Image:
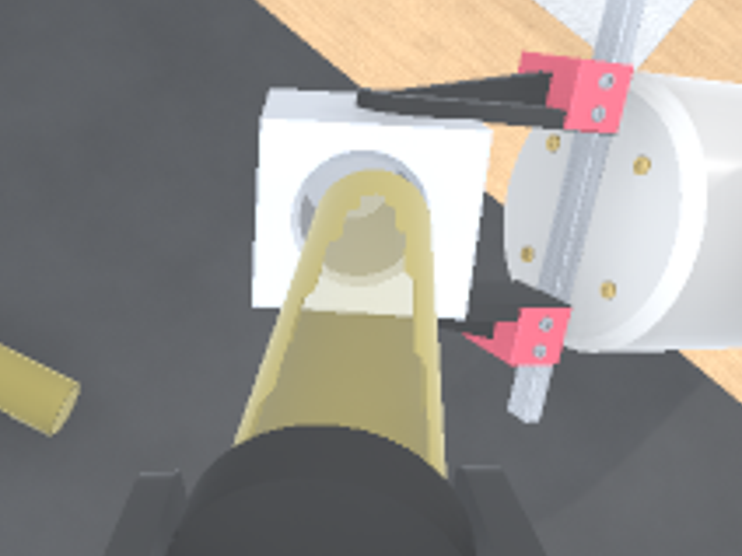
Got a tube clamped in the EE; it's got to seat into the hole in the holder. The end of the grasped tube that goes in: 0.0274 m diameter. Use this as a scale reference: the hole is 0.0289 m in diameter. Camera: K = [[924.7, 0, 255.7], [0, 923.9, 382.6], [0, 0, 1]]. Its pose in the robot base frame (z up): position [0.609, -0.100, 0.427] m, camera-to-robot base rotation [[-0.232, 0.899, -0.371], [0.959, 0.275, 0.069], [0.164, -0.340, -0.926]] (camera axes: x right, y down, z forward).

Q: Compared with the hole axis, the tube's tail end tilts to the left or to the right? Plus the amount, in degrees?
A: 6 degrees left

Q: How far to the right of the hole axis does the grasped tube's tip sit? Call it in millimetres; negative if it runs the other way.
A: 3

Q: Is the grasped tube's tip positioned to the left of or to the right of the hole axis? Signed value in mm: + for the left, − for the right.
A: -3

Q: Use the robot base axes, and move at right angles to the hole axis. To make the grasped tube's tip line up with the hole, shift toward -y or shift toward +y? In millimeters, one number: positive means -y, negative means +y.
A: 3

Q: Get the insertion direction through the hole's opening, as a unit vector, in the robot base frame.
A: [-0.71, 0.00, -0.71]

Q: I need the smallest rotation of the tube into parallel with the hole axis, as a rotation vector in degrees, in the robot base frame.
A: [-4, -4, 4]

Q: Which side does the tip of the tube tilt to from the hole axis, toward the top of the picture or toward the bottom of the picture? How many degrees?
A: 3 degrees up
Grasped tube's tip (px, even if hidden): (371, 226)
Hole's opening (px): (360, 220)
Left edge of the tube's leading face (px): (319, 224)
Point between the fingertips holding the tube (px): (318, 508)
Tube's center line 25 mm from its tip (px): (367, 260)
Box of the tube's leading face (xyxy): [319, 174, 425, 276]
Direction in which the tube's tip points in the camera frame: [0.15, -0.43, 0.89]
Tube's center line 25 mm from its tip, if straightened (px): (379, 255)
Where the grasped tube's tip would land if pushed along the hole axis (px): (370, 223)
